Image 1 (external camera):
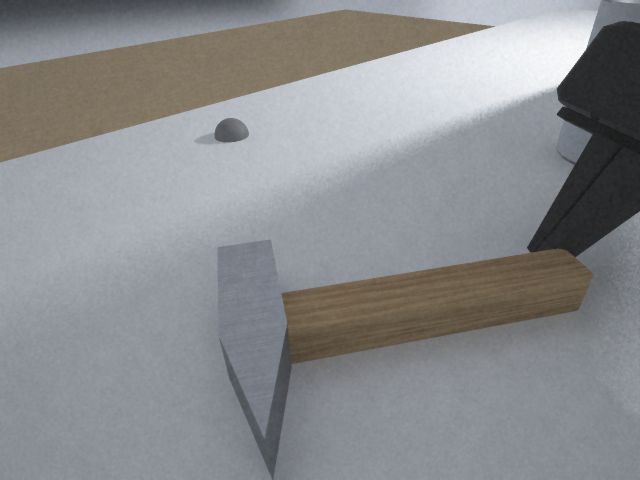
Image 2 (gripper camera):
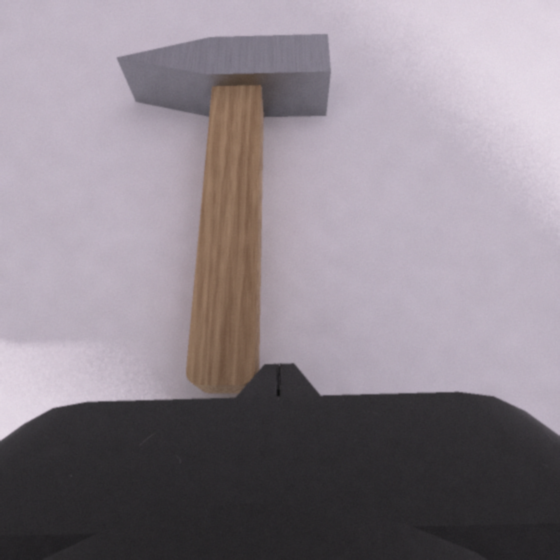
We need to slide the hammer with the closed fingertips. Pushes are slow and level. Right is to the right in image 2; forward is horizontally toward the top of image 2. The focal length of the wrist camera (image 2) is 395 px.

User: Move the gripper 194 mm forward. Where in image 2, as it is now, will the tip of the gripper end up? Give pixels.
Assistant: (279, 53)

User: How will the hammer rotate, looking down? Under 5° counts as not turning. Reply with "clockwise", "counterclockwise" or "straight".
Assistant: counterclockwise
